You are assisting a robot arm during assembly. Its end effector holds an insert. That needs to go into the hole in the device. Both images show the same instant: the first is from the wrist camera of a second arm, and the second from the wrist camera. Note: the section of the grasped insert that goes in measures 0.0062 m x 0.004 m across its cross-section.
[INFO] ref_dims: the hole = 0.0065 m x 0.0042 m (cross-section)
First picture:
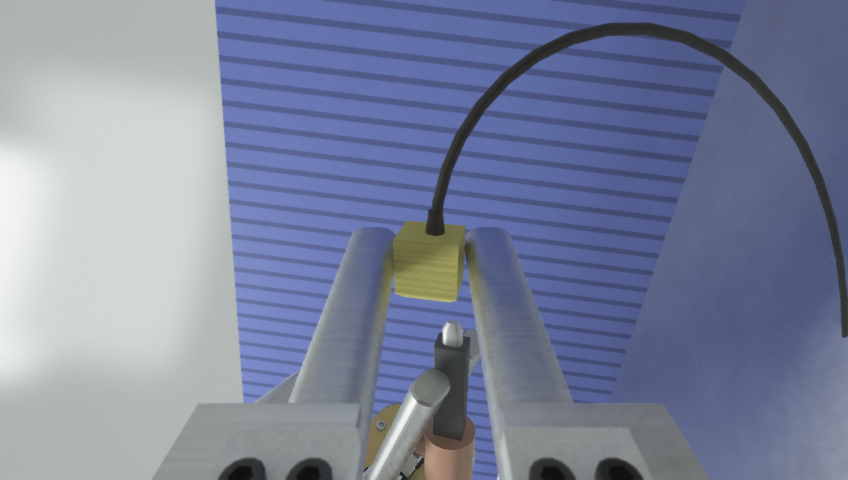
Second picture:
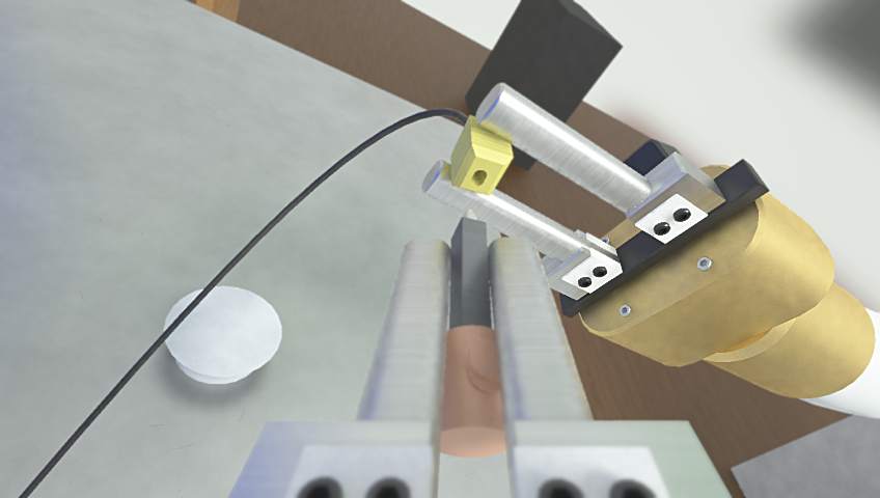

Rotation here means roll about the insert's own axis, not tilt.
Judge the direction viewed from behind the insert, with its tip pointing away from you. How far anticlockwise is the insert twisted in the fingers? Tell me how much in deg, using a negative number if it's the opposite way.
-20.9
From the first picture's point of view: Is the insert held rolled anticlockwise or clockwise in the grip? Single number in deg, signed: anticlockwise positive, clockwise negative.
20.9
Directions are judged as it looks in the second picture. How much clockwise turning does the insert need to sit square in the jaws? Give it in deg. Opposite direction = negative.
-20.9
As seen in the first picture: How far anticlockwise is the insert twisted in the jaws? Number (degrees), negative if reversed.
20.9
